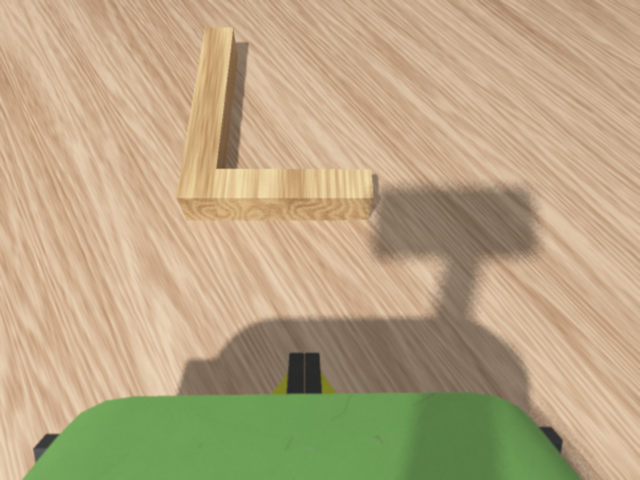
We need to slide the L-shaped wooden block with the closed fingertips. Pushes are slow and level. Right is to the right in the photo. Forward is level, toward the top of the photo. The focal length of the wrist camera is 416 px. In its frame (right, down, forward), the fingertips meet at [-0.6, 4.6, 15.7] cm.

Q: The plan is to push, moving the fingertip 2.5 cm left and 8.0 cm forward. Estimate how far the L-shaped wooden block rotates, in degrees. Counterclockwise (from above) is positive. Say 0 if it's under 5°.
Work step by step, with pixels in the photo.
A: The push goes from [304, 361] to [252, 186].
In the photo, it goes mostly up.
The center of mass is at [241, 143].
The push's line passes through the center of mass.
Pushing up, through the center of mass, slides it with almost no turn.
Answer: 0

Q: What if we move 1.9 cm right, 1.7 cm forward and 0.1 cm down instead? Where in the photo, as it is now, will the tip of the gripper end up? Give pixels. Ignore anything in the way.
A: [353, 317]

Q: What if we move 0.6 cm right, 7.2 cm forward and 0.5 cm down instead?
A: [320, 208]
